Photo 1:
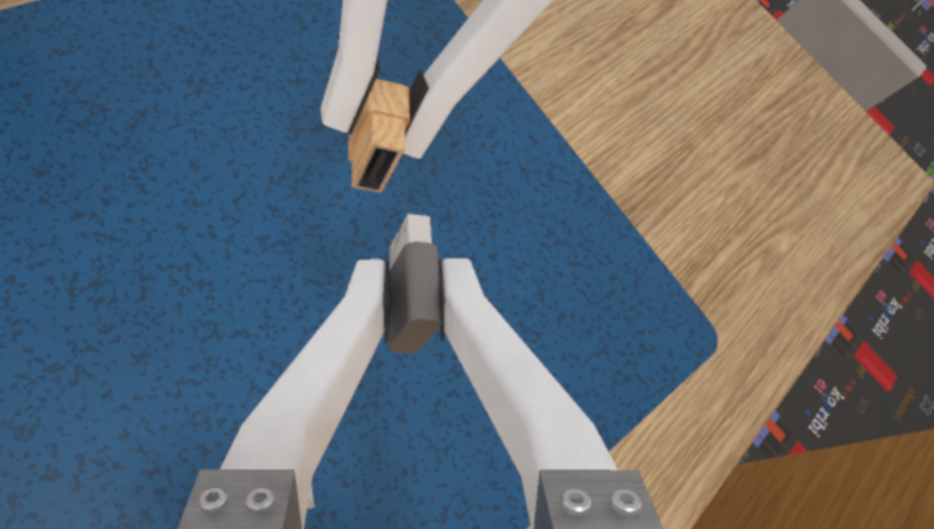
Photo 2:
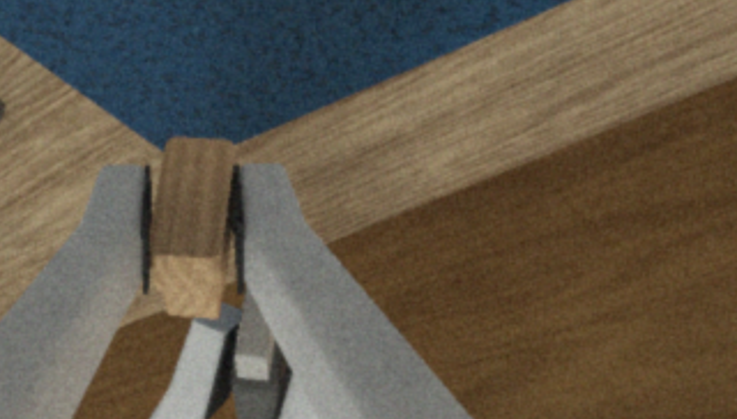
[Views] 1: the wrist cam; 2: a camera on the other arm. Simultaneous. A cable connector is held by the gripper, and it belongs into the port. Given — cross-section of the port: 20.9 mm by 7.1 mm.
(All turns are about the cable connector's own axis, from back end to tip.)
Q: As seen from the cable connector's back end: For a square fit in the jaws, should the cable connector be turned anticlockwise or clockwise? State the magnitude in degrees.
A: 17 degrees anticlockwise
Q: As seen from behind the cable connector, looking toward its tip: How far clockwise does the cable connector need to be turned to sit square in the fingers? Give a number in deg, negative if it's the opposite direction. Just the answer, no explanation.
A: -17
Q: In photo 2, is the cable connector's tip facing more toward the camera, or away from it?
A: Toward
